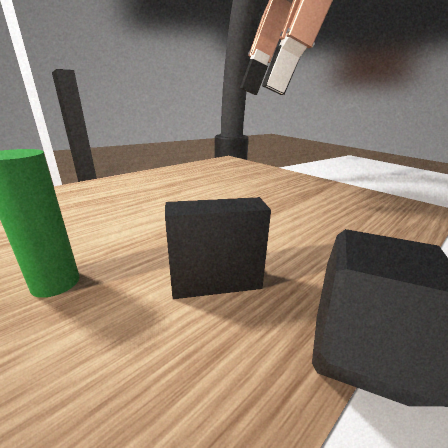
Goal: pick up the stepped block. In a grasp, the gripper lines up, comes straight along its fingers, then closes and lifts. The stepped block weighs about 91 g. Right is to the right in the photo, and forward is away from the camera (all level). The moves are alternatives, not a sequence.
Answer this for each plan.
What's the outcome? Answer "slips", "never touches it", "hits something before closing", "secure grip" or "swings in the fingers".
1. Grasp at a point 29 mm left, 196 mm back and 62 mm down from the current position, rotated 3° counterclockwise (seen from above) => secure grip
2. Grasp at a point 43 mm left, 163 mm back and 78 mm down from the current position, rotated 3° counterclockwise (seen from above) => hits something before closing
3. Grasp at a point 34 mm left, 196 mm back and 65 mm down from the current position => secure grip
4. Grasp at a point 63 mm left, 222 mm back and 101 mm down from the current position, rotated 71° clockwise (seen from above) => hits something before closing
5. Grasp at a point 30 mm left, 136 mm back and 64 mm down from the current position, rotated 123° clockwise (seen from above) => never touches it
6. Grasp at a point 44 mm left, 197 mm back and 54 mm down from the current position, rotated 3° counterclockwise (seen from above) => never touches it
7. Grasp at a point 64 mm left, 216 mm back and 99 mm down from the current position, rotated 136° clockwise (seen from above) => hits something before closing
